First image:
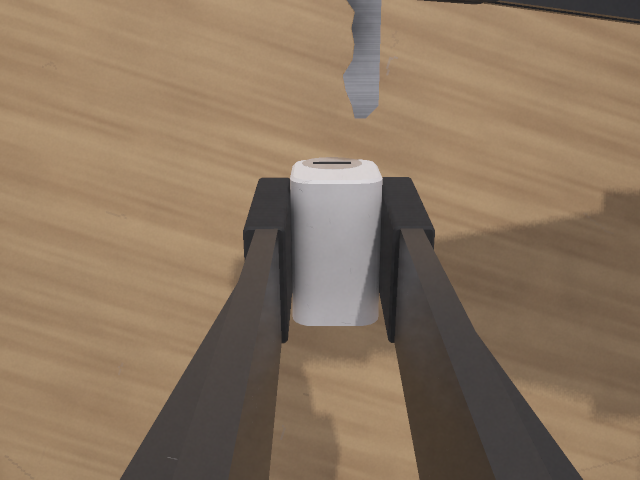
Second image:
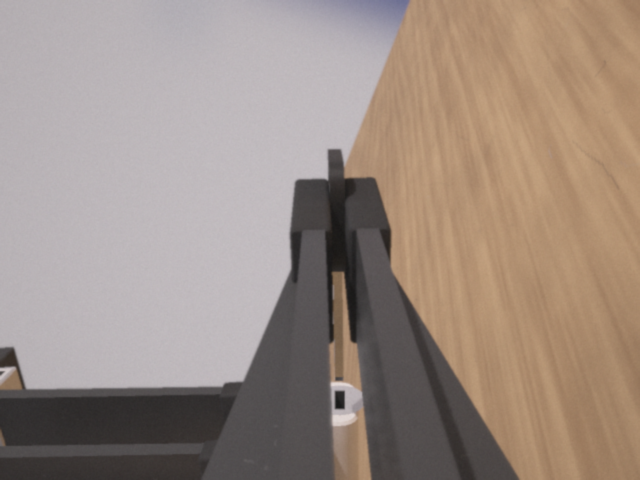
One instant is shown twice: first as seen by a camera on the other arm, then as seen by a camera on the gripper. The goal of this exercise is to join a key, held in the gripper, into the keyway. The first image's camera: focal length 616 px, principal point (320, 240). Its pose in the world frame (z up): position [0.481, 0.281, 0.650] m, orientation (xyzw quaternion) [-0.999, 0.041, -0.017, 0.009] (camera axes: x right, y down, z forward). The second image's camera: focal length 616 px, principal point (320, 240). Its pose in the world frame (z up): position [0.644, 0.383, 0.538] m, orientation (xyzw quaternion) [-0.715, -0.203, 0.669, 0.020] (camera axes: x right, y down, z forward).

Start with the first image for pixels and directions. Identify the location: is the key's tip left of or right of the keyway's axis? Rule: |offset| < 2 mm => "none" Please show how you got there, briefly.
Tip at (359, 117), keyway at (332, 163)
Gap along the axis ≈ 10.8 mm
Pushed straight in, it lands at (358, 163)
Its miss has a component of 26.8 px right
Scale that way ≈ 4.13 px/mm
Offset = 26.8 / 4.13 = 6.5 mm
Answer: Right

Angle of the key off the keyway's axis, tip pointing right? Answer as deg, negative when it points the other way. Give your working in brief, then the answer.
Tip at (359, 117)
20 mm back along its center line: (361, 28)
If it were straight, that would be at (361, 28)
The difference has a component of 0.0 px right
At about 4.43 px/mm, that's 0.0 / 4.43 = 0.0 mm
Its tail end leans asin(0.0 / 20) = 0° that way
Answer: 0

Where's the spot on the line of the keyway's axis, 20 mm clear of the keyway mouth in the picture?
(332, 77)

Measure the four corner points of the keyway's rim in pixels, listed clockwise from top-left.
(313, 161), (350, 161), (351, 164), (313, 164)

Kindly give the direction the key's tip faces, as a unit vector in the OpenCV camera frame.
[0.00, 0.95, 0.32]

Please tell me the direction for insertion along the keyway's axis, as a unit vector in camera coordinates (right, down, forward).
[0.00, 0.95, 0.32]

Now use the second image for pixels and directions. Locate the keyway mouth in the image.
(339, 399)

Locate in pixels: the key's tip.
(338, 378)

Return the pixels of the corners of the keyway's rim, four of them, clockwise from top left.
(334, 390), (344, 390), (344, 409), (334, 409)

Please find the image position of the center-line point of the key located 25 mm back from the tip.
(337, 291)

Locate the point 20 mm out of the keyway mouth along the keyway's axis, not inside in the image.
(338, 335)

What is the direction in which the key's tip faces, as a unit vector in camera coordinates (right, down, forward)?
[0.02, 0.95, 0.32]

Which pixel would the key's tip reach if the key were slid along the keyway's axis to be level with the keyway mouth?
(339, 413)

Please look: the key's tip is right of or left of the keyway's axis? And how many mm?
0.1 mm left
